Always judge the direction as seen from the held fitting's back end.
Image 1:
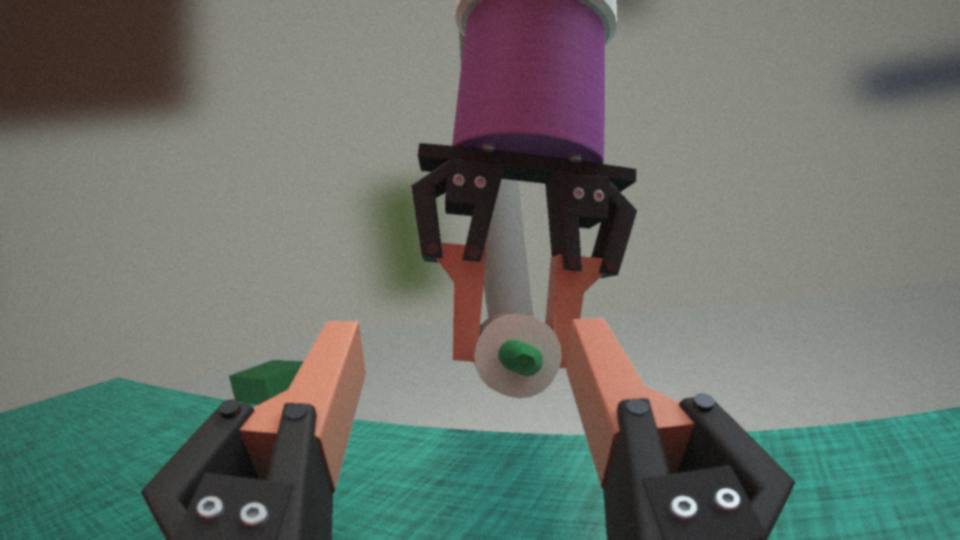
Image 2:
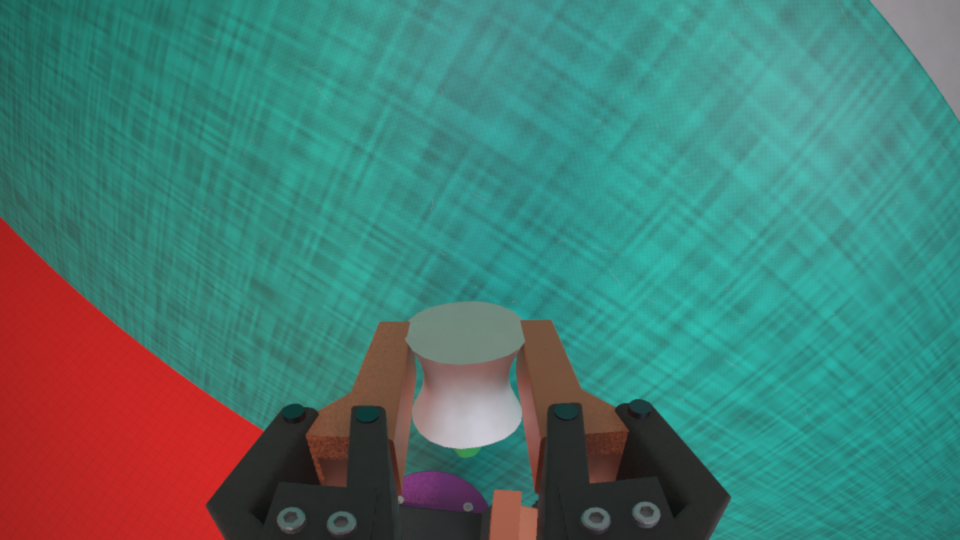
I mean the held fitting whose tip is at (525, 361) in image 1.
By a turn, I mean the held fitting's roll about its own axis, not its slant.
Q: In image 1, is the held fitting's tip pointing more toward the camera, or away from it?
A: Toward
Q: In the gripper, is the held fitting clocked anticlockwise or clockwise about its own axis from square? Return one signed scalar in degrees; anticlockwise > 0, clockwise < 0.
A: 17
